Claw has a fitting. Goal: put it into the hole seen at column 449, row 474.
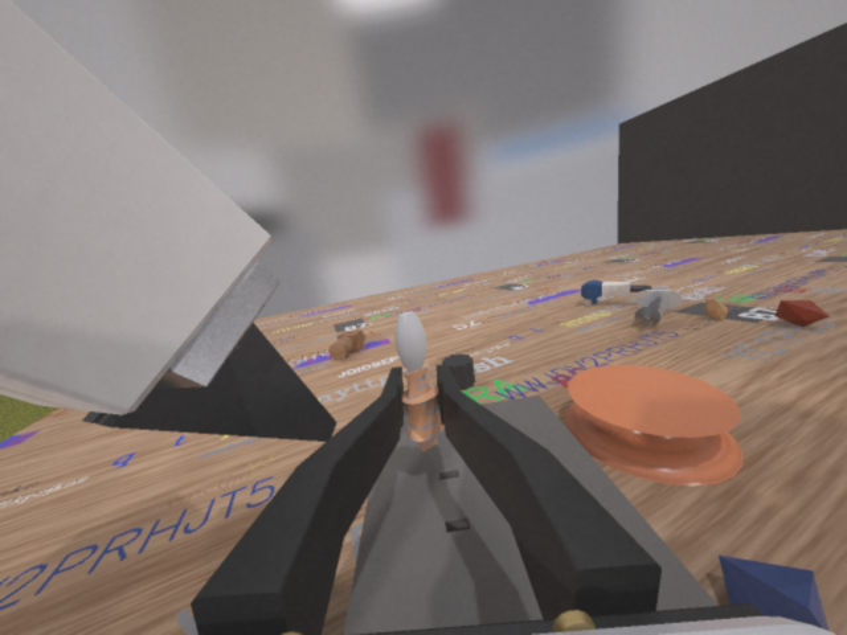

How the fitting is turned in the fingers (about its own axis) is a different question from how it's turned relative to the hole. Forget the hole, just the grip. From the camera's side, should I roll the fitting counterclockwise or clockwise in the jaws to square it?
clockwise

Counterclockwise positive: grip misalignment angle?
+30°

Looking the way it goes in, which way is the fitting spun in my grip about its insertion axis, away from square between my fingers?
Counterclockwise

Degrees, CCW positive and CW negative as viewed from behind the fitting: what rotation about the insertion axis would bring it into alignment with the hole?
-30°

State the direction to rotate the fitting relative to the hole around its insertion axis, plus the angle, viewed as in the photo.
clockwise, 30°

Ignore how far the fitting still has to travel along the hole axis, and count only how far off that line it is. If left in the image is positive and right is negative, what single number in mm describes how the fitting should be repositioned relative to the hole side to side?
-7.2 mm

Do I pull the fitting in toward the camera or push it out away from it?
Pull it in toward the camera, 6.5 mm.
